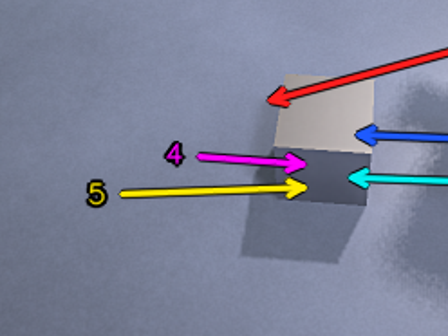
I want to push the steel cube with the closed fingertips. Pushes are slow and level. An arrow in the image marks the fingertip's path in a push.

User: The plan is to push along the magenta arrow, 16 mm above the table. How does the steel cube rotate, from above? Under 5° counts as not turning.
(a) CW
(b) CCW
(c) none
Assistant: b

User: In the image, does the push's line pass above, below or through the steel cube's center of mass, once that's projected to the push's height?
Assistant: Below it

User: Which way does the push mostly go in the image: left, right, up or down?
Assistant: right

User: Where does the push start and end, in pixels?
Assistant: From (199, 156) to (302, 164)
